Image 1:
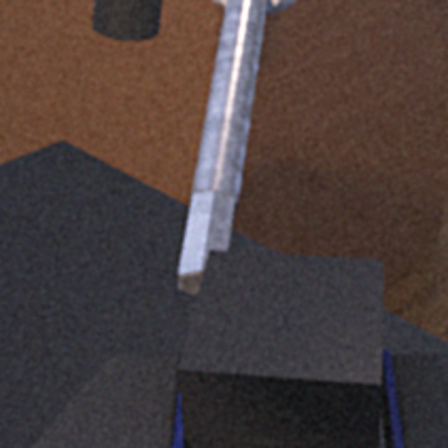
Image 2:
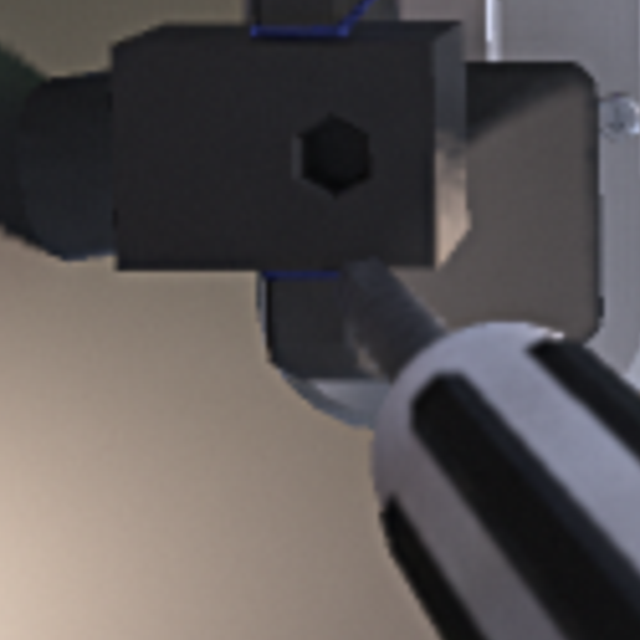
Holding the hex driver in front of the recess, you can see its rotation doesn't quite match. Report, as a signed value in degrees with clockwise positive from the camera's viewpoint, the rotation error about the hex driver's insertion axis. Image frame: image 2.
+23 degrees

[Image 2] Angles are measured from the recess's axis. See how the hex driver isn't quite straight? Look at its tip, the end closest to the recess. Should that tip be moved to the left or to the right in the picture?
Right

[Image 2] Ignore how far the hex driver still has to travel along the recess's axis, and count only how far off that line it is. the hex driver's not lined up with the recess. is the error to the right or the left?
to the right

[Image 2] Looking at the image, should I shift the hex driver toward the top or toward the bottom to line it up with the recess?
Shift it toward the top of the image.
